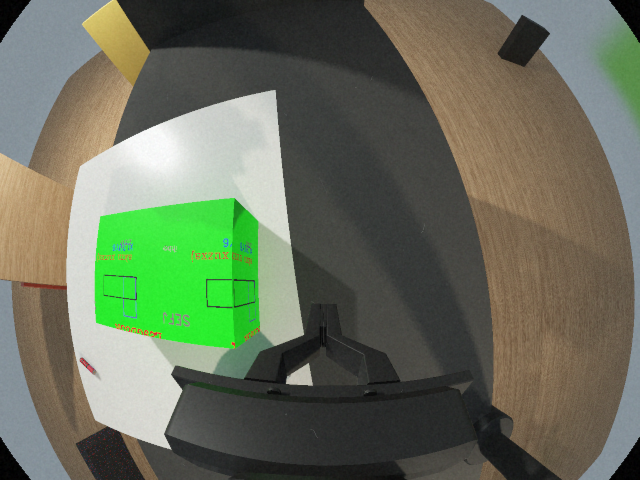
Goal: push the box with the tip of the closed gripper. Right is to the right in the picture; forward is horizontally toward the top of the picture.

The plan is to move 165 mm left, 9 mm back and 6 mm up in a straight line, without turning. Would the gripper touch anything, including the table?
No.
